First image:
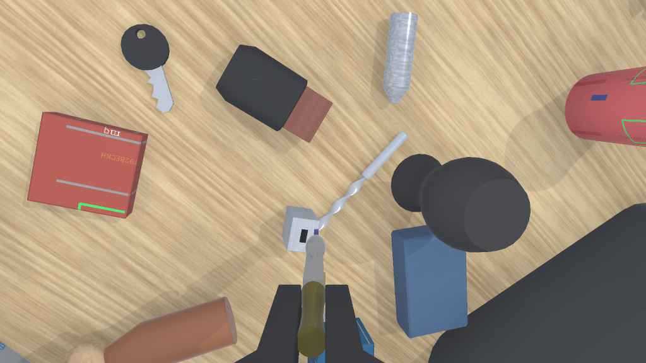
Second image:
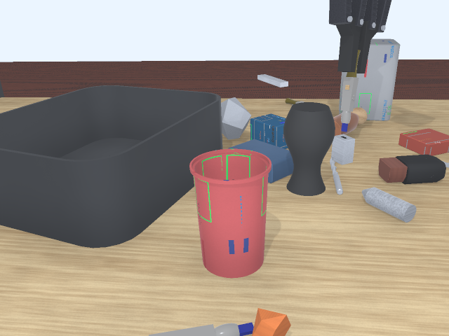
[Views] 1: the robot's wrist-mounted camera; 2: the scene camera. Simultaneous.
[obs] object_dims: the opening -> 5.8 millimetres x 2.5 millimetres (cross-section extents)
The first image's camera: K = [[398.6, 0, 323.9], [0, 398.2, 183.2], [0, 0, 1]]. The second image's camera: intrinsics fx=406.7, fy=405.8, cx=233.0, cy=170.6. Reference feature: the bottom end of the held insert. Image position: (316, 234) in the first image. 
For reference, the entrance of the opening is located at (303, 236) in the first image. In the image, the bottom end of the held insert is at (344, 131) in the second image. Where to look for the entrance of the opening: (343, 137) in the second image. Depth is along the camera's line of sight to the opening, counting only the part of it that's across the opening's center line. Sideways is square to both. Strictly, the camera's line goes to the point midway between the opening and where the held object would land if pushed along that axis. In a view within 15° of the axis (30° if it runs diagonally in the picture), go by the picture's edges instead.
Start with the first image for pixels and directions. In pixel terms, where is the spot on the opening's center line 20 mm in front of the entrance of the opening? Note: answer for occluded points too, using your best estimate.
(311, 251)
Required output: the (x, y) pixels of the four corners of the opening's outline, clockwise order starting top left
(302, 229), (307, 230), (305, 242), (299, 241)
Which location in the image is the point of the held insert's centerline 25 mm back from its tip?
(315, 261)
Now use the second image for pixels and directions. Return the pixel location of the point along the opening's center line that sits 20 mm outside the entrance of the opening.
(345, 116)
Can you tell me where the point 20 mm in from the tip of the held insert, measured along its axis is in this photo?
(347, 109)
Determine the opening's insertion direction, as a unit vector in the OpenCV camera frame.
[0.02, 0.91, 0.41]
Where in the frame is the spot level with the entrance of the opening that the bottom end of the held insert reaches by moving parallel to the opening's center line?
(343, 139)
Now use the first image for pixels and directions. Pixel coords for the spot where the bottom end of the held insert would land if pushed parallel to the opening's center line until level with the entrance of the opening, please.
(313, 229)
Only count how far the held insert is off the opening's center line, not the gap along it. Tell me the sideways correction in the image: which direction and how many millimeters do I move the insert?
Left, 5 mm
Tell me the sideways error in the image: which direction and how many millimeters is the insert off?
Right, 5 mm
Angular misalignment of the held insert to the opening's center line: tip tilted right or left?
right
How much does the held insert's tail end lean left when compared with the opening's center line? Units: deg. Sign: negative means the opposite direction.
13
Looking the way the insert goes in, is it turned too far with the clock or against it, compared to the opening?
Against it
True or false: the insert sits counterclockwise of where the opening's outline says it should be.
True.
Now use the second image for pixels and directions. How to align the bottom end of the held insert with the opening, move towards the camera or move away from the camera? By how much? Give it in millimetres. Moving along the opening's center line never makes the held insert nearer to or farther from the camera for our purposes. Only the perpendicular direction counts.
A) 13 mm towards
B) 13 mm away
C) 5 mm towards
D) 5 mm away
D
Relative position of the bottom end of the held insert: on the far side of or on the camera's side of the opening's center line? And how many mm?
5 mm to the camera's side
